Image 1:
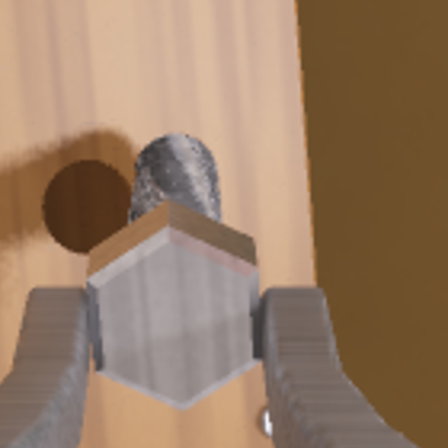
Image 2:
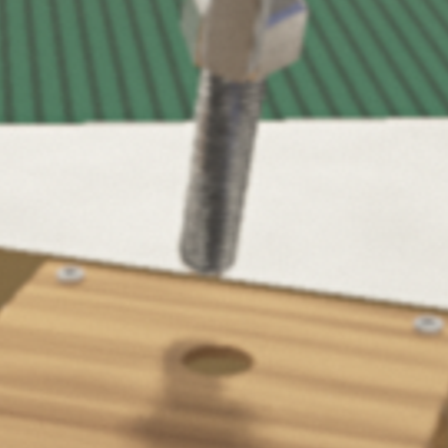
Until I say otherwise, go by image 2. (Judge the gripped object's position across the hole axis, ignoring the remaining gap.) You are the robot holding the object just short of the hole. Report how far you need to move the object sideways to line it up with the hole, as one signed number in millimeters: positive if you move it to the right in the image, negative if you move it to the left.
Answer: +1.8 mm
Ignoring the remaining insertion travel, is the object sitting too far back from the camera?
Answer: Yes.
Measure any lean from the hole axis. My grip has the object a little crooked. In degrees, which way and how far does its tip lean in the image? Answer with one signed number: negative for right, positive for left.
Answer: 5°
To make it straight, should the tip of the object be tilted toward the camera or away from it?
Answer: The tip should be tilted 19° toward the camera.
